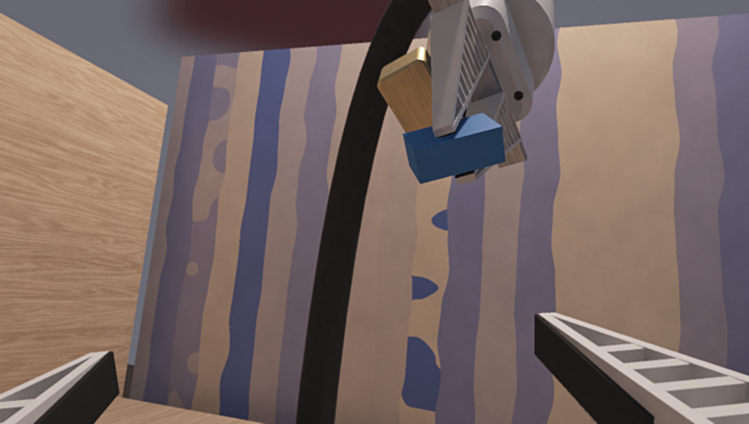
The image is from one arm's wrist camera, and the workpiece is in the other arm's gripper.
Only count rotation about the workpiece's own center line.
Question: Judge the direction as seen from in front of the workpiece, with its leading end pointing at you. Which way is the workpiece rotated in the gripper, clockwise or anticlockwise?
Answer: clockwise

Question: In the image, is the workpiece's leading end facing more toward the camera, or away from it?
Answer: toward
